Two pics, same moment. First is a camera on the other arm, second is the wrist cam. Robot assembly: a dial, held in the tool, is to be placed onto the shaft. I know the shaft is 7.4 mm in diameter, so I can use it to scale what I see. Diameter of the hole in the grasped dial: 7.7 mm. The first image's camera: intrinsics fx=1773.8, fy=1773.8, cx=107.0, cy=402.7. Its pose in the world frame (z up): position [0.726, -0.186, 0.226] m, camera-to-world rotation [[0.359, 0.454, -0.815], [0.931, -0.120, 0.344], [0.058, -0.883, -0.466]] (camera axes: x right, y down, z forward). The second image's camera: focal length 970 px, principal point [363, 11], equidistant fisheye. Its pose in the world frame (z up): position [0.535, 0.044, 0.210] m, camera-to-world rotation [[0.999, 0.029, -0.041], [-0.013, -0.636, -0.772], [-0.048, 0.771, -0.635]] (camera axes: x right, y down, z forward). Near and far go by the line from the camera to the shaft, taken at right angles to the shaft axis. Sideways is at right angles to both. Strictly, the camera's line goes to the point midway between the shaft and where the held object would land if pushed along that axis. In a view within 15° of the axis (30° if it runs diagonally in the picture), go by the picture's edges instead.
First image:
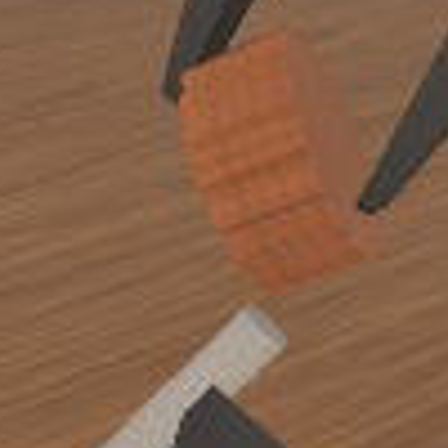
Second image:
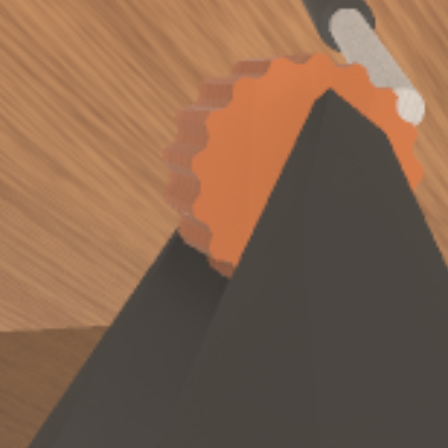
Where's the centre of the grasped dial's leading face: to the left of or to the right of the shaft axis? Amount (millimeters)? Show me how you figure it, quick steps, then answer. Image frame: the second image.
Leading end at [272, 170], shaft at [402, 110]
Gap along the axis ≈ 7.6 mm
Pushed straight on, it lands at [268, 151]
Its miss has a component of 139.3 px to the left
Scale that way ≈ 6.4 px/mm
Offset = 139.3 / 6.4 = 21.8 mm
Final answer: 21.8 mm left
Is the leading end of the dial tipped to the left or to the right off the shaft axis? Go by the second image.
left
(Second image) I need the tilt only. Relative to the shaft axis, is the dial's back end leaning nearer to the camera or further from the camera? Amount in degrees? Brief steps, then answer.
Leading end at [272, 170]
10 mm back along its center line: [298, 176]
If it were straight, that would be at [279, 198]
The difference has a component of 10.3 px nearer to the camera
At about 6.54 px/mm, that's 10.3 / 6.54 = 1.6 mm
Its back end leans asin(1.6 / 10) = 9° that way, so its leading end points further from the camera
Final answer: 9 deg nearer
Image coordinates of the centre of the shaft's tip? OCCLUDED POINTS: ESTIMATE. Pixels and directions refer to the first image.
[266, 325]
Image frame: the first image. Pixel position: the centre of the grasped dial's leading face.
[234, 181]
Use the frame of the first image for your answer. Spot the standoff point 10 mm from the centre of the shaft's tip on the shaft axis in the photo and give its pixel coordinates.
[319, 274]
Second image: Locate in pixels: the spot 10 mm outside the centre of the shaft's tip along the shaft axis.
[416, 132]
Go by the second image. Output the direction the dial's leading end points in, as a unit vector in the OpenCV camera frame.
[-0.44, 0.07, 0.89]
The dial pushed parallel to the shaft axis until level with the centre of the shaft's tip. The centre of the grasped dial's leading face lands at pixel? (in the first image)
[196, 219]
